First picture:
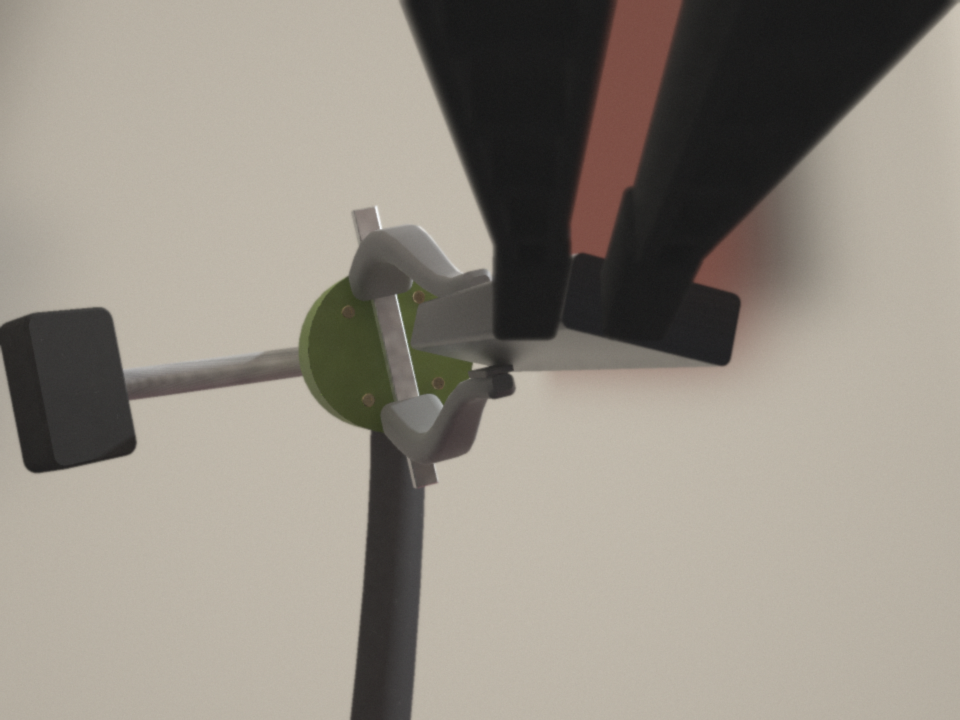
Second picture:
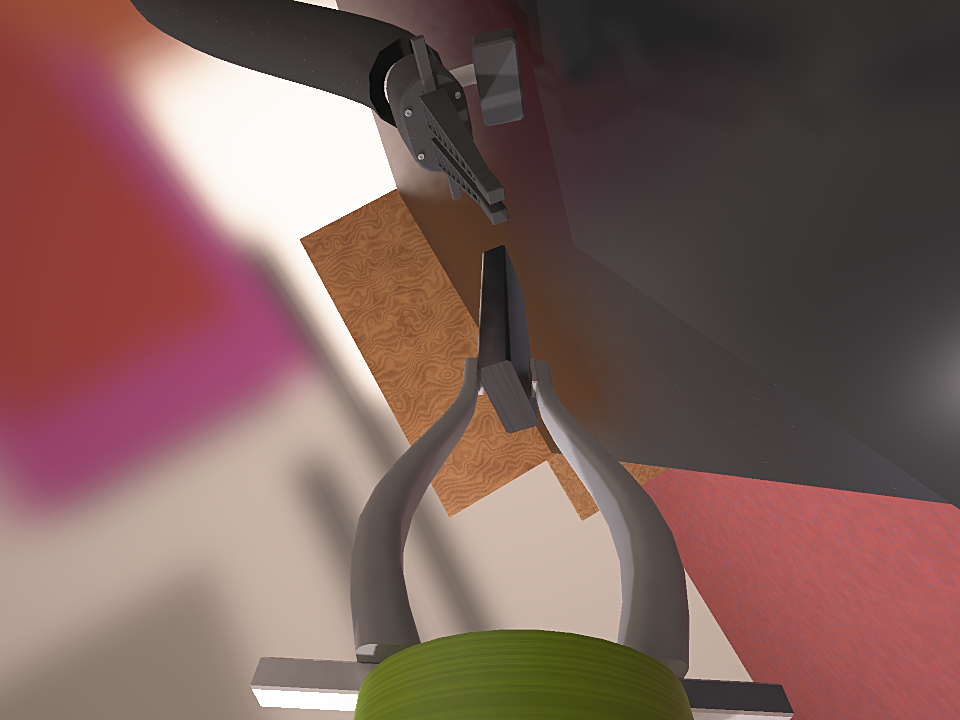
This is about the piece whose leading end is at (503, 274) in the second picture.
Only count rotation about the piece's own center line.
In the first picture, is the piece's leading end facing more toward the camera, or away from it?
toward
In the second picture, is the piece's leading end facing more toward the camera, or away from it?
away
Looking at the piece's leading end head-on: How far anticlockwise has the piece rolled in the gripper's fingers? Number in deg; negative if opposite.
-25.1
